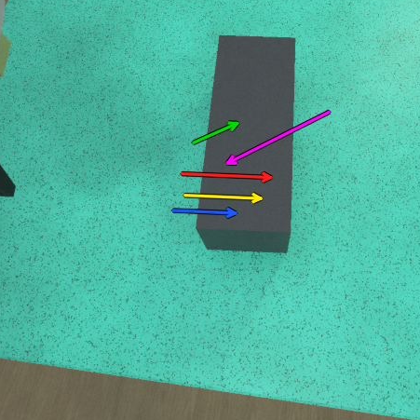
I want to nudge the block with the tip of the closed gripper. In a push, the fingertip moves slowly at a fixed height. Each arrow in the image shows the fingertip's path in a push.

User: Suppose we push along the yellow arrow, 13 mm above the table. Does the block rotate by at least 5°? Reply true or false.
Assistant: true
